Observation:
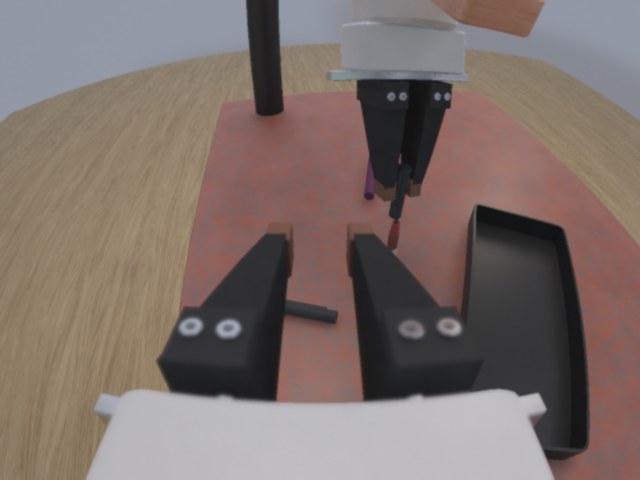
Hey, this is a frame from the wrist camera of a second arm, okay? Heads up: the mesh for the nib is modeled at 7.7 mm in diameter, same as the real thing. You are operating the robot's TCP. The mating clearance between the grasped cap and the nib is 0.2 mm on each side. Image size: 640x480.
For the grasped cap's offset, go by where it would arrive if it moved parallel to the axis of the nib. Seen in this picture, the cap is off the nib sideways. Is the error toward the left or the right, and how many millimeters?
Toward the left, 2 mm

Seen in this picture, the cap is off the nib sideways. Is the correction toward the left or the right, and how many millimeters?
Toward the right, 2 mm

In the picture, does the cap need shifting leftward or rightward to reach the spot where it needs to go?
It needs shifting rightward.

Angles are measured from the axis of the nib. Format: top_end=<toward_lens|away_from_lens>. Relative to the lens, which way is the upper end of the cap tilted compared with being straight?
top_end=away_from_lens

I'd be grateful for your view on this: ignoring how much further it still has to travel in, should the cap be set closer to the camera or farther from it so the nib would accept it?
farther

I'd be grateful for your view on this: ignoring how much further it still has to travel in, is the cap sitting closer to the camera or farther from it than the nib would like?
closer

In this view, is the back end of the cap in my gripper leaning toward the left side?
No

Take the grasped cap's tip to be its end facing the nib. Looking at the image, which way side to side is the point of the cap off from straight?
Left

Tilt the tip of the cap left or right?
Right
